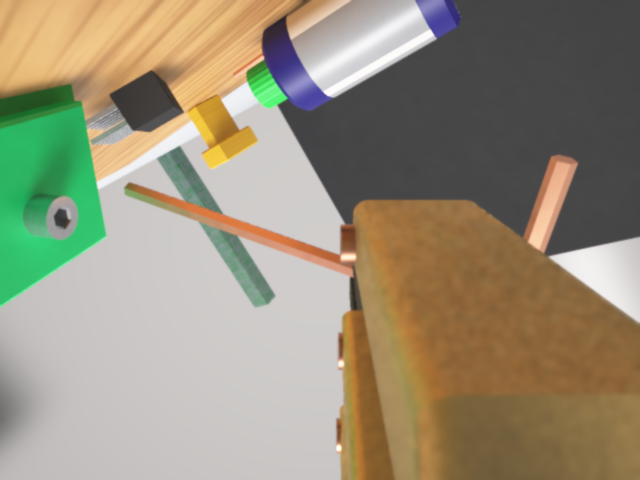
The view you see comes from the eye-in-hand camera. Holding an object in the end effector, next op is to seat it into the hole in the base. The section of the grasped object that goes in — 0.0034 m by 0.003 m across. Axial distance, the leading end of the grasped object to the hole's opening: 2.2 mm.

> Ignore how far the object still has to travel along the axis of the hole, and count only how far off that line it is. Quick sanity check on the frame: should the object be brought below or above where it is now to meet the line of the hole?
Below
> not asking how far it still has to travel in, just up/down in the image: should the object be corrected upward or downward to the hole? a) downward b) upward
a
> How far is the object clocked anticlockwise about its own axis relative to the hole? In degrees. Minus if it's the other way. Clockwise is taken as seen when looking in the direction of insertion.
3
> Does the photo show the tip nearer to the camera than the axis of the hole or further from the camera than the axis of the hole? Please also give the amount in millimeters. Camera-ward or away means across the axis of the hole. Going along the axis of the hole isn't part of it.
further, 16 mm
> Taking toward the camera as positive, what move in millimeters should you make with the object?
16 mm
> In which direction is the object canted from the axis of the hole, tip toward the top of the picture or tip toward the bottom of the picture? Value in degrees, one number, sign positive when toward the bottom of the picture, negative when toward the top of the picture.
-11
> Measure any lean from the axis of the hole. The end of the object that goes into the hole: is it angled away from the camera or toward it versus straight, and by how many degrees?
Away from the camera, 8°
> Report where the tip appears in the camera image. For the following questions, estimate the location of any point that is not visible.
[128, 188]
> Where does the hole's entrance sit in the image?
[62, 218]
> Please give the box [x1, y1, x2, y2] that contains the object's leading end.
[123, 181, 134, 195]
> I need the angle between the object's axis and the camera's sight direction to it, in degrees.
49°
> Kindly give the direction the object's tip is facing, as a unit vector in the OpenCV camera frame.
[-0.89, -0.30, 0.35]
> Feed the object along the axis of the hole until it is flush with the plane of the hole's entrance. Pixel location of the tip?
[120, 187]
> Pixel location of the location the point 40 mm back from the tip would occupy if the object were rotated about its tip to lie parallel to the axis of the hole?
[303, 209]
